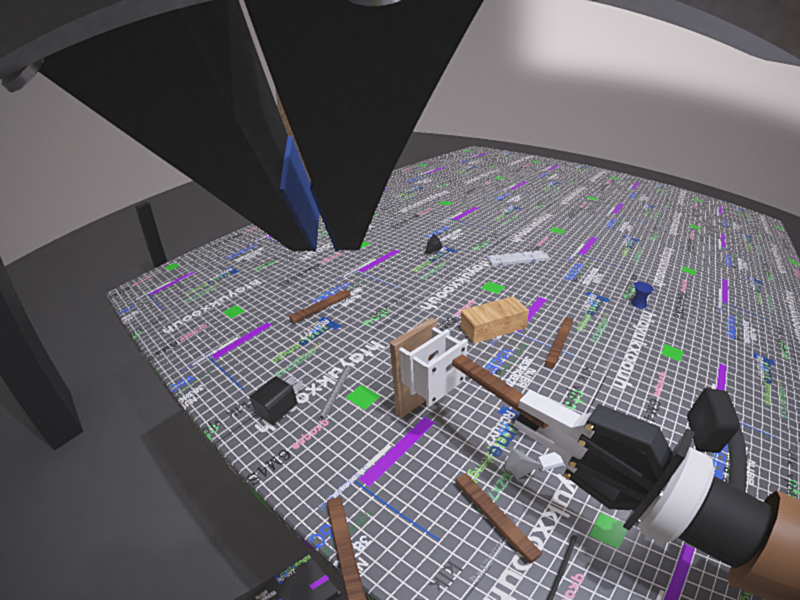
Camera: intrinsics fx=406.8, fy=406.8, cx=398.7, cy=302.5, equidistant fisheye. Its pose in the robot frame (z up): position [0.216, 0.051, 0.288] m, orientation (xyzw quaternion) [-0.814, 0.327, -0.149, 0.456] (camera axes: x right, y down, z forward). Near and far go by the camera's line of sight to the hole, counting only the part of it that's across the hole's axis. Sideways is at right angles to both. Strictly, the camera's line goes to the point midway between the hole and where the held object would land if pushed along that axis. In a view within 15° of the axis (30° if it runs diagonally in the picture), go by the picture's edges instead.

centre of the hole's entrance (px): [450, 366]
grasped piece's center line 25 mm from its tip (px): [479, 375]
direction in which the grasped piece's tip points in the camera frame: [-0.59, -0.37, 0.72]
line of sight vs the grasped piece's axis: 55 deg
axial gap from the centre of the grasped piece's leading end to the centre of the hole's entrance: 5.0 mm
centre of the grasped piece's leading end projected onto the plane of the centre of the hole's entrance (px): [452, 356]
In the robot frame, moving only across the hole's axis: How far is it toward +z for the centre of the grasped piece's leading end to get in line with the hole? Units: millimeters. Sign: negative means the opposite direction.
-9.4
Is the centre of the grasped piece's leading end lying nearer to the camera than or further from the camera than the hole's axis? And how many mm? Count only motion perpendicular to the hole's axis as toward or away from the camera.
6.1 mm nearer
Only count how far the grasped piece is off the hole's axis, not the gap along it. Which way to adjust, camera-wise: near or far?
Far.
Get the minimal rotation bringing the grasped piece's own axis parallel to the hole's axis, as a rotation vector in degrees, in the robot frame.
[2, 0, 6]
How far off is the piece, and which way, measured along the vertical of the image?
7.3 mm toward the top
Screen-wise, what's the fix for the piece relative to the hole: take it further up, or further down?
Take it further down on the screen.
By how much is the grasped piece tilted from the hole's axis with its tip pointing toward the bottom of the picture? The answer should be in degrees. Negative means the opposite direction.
-3
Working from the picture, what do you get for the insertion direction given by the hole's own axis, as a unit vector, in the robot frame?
[0.00, 1.00, 0.00]
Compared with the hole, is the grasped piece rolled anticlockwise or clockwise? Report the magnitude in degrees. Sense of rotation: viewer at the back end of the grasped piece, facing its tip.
Can't tell exactly from this view: probably between 16 deg clockwise and 15 deg anticlockwise. I'd look again from closer, or from another side.
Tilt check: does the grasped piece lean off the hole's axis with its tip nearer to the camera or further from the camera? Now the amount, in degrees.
6 deg further
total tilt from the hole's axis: 6 deg
